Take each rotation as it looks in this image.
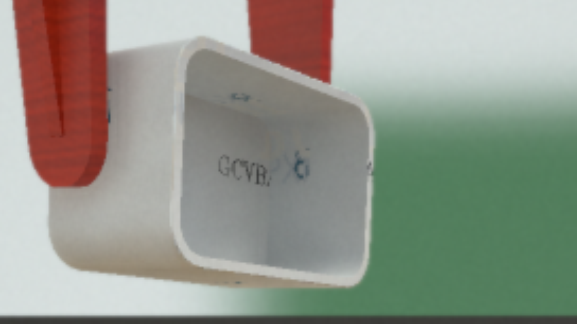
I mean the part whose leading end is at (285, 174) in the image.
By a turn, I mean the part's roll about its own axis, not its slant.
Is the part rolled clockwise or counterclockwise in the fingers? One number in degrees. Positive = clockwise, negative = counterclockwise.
6

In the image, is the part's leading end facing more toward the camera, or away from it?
toward
